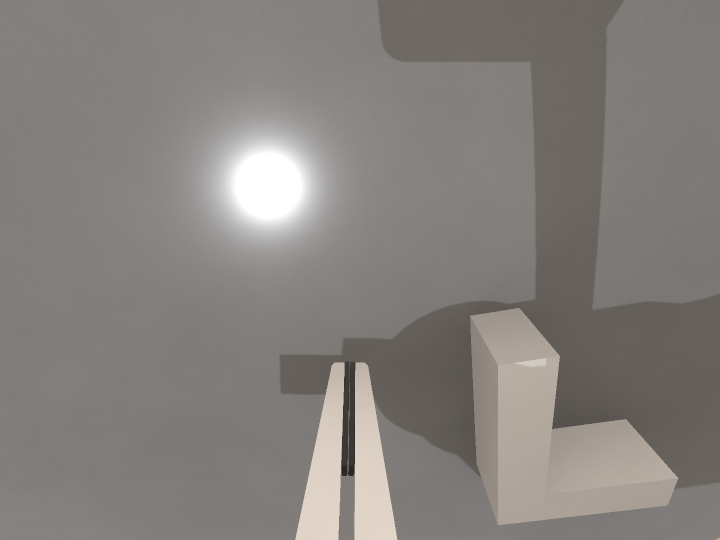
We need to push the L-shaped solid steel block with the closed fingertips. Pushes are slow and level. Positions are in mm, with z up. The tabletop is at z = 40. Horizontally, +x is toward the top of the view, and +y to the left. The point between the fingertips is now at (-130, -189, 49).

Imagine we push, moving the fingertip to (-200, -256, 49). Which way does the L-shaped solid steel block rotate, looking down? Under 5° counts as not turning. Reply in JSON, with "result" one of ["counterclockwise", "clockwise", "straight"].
{"result": "counterclockwise"}
